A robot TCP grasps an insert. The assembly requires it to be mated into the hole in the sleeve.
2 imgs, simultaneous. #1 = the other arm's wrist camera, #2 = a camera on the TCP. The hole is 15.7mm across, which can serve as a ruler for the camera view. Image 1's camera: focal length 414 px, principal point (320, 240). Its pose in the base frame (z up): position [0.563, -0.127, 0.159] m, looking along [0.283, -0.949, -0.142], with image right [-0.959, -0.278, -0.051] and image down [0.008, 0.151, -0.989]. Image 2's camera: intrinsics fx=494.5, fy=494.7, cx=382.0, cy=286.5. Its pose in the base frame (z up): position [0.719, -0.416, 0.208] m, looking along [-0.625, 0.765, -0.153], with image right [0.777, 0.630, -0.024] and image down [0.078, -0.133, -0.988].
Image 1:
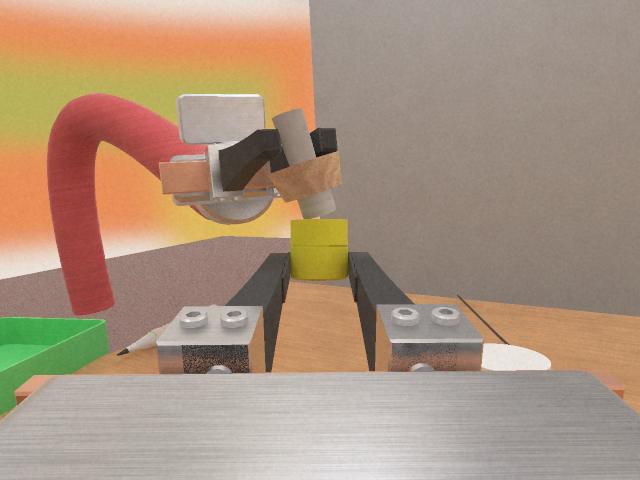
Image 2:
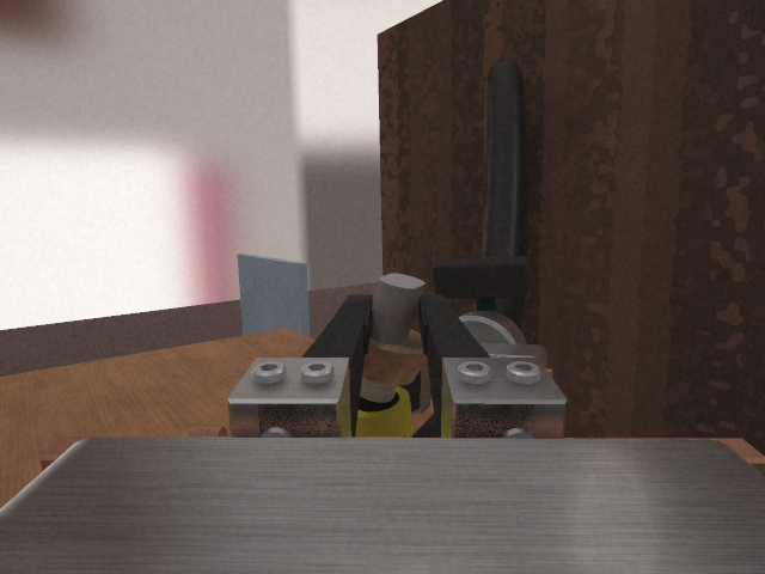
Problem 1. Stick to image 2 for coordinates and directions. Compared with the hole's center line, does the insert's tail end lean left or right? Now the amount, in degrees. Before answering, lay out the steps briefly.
Tip at (374, 392)
30 mm back along its center line: (394, 312)
If it were straight, that would be at (363, 311)
The difference has a component of 30.7 px right
At about 2.98 px/mm, that's 30.7 / 2.98 = 10.3 mm
Its tail end leans asin(10.3 / 30) = 20° that way, so its tip points left
Answer: 20° right

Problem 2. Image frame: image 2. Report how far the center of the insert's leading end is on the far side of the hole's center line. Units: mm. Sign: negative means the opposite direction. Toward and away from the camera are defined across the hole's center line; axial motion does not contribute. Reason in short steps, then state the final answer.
Image 2: tip at (374, 392), hole at (375, 399)
Image 1: tip at (320, 214), hole at (318, 220)
Let g be the gap along the axis, d the offset away from image 2's camera, and s the offset to the right in image 2
s ≈ -0.3 mm
In image 2 it looks 2.4 mm out along the axis: 0.88 g + 0.47 d = 2.4
In image 1 it looks 2.4 mm out along the axis: 1.0 g + 0.04 d + 0.02 s = 2.4
Solving: g = 2.4 mm, d = 0.7 mm
Answer: 0.7

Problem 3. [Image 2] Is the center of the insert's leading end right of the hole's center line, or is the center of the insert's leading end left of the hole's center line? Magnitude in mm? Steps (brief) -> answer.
Tip at (374, 392), hole at (375, 399)
Gap along the axis ≈ 2.4 mm
Pushed straight in, it lands at (375, 399)
Its miss has a component of 0.8 px left
Scale that way ≈ 2.85 px/mm
Offset = 0.8 / 2.85 = 0.3 mm
Answer: 0.3 mm left

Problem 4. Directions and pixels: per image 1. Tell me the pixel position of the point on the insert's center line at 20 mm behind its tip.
(304, 167)

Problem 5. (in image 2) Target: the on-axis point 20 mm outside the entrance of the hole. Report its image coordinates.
(368, 346)

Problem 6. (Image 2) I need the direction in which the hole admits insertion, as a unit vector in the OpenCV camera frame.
[0.12, 0.96, 0.26]

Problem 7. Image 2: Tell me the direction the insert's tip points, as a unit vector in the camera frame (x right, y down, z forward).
[-0.23, 0.95, 0.23]

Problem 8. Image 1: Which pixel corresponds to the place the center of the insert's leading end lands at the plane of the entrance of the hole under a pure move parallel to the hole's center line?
(320, 220)
